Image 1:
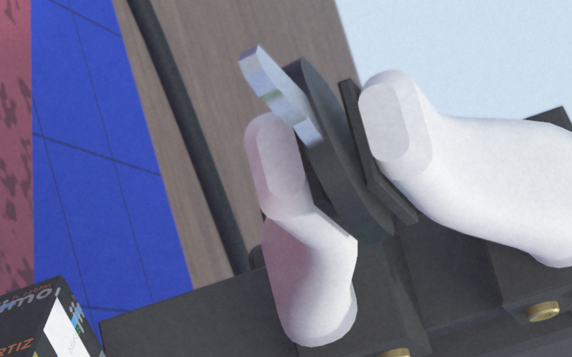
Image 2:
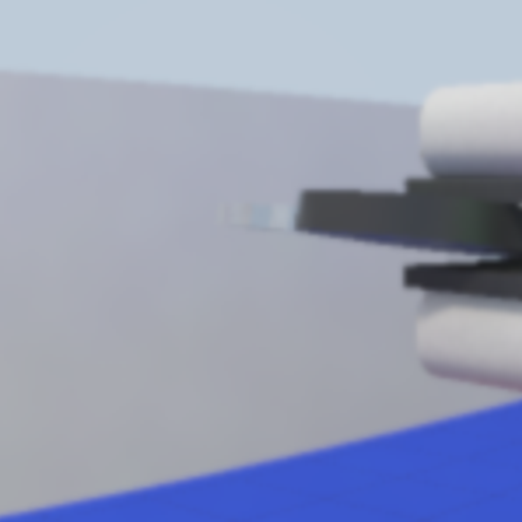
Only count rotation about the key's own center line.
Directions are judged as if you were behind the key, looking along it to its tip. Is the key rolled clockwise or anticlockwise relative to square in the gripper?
clockwise
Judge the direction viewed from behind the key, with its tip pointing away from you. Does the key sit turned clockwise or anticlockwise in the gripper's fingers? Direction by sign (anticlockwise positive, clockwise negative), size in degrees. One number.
-8
